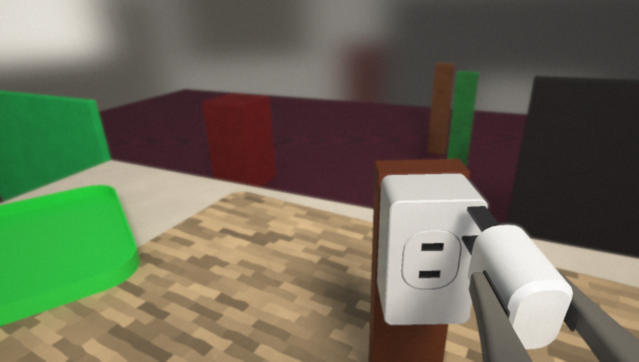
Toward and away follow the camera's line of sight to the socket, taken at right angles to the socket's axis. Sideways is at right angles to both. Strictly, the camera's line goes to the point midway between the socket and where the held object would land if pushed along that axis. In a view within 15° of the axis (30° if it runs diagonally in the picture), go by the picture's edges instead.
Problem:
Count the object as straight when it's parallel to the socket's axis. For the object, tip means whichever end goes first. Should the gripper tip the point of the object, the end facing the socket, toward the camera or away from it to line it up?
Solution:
Away from it

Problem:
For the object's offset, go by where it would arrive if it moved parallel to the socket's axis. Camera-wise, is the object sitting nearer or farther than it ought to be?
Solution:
nearer

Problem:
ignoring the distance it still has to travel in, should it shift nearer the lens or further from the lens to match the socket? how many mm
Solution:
further from the lens, 9.7 mm

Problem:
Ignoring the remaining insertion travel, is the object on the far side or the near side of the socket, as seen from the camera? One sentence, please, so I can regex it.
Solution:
It is on the near side.

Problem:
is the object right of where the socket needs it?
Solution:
yes

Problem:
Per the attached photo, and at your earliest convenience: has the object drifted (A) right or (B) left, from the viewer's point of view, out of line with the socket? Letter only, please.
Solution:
A

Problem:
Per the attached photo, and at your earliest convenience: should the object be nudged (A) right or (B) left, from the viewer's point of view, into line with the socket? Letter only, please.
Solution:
B
